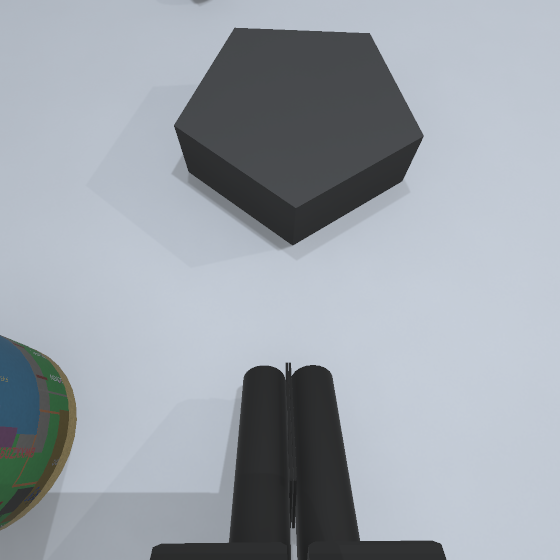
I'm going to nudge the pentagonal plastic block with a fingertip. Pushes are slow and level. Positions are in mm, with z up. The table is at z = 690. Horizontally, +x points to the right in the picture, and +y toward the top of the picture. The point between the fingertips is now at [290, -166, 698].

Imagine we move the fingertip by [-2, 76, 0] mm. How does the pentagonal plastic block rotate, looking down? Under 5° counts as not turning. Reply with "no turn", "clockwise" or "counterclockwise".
no turn
